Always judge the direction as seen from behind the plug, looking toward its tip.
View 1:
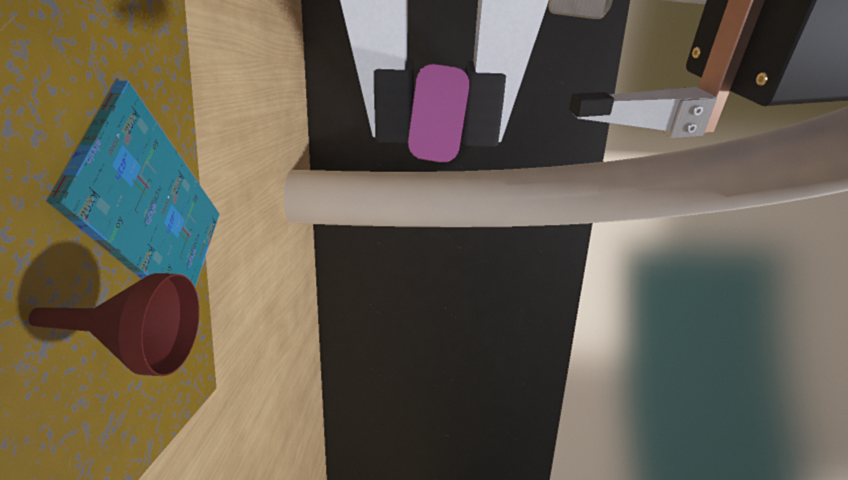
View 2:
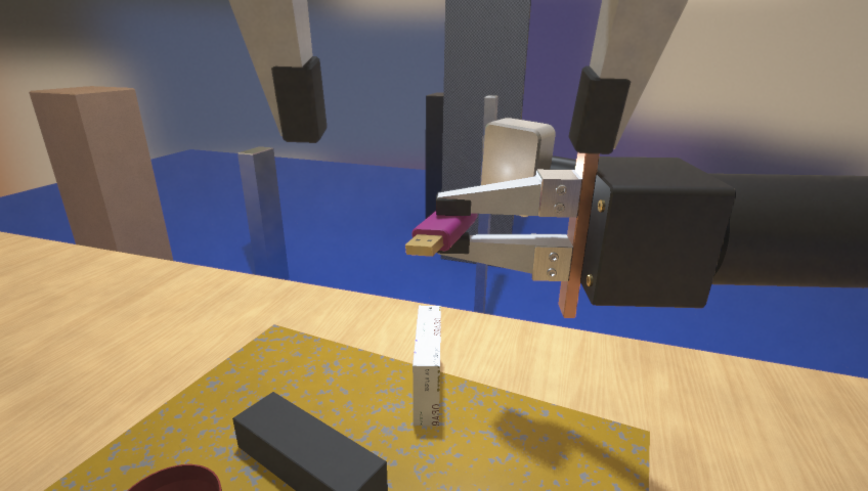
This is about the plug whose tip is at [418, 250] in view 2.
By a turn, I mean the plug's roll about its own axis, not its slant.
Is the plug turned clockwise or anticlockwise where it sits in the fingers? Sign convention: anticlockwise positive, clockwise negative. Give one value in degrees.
-6
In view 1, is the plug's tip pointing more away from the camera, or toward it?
Away
